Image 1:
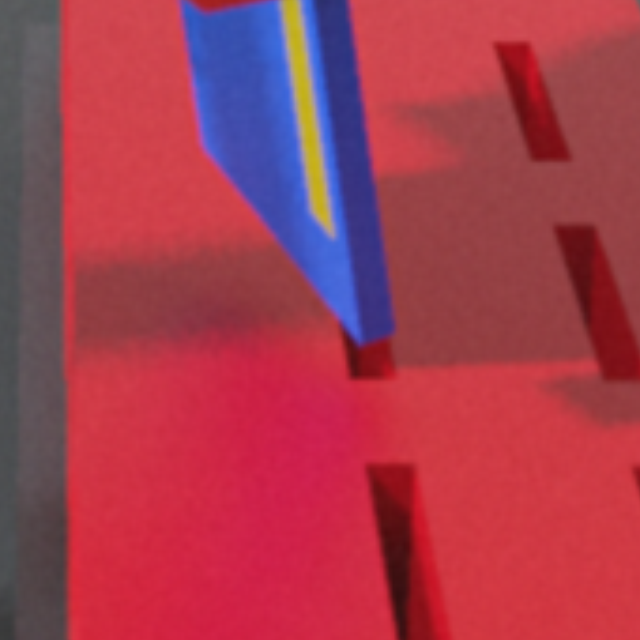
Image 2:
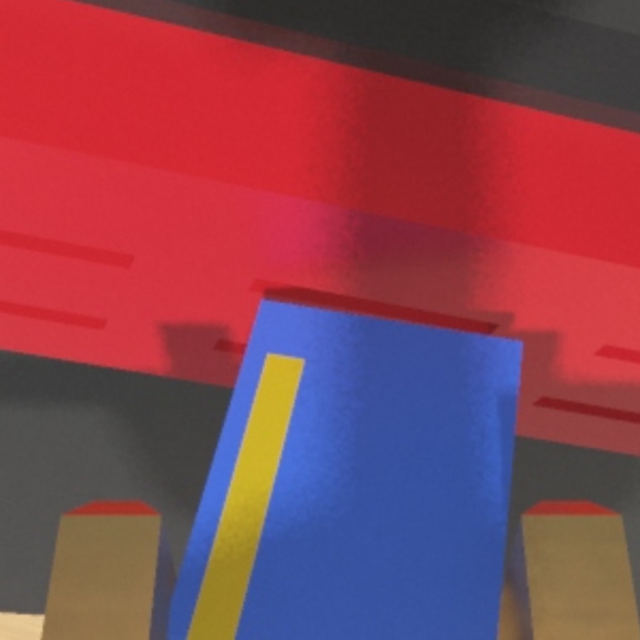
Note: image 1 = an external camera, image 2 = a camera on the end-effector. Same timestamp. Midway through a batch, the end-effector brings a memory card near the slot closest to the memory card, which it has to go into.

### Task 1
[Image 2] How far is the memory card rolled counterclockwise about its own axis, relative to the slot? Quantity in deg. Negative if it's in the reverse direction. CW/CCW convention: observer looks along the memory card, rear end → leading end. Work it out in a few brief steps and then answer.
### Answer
Across its leading end, its midline runs from (262, 305) to (521, 347)
Matched to the slot, that would run from (268, 278) to (509, 372)
So it's rolled about 19° counterclockwise
Answer: +19
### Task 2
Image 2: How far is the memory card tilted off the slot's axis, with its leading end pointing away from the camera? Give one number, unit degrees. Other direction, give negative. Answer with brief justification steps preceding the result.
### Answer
If it were straight, the memory card would be seen about 64° from end-on
It's seen about 51° from end-on
Its rear end leans 64 - 51 = 13° closer to the camera, so its leading end points farther from the camera
Answer: +13
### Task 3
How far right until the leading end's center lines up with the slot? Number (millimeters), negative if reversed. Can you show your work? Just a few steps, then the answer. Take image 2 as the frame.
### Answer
Leading end at (390, 325), slot at (376, 307)
Gap along the axis ≈ 3.5 mm
Pushed straight in, it lands at (390, 291)
Its miss has a component of 14.3 px right
Scale that way ≈ 10.62 px/mm
Offset = 14.3 / 10.62 = 1.3 mm
Answer: -1.3
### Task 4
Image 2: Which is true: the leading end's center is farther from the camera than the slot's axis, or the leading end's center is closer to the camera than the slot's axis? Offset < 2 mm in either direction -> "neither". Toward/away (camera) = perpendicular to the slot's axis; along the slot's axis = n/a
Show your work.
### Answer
Image 2: leading end at (390, 325), slot at (376, 307)
Image 1: leading end at (296, 239), slot at (357, 297)
Let g be the gap along the axis, d the offset away from image 2's camera, and s the offset to the right in image 2
s ≈ 1.3 mm
In image 2 it looks 1.6 mm out along the axis: 0.9 g + 0.45 d = 1.6
In image 1 it looks -3.7 mm across the axis (right is positive): 0.91 d - 0.42 s = -3.7
Solving: g = 3.5 mm, d = -3.5 mm
Answer: Closer
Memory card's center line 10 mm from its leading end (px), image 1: (273, 91)
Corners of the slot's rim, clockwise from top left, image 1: (320, 221), (365, 222), (398, 380), (349, 379)
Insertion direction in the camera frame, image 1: [-0.03, 0.95, 0.32]
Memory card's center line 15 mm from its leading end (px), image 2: (362, 468)
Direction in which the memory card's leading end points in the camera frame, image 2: [0.18, -0.62, 0.76]
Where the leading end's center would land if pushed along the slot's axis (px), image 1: (294, 295)
